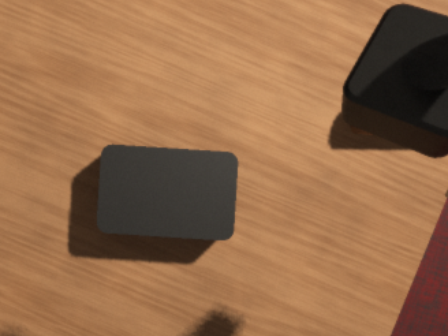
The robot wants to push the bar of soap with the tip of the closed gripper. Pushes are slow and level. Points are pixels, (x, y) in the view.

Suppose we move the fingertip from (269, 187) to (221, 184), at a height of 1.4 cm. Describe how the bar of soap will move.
It slides along with almost no turn.
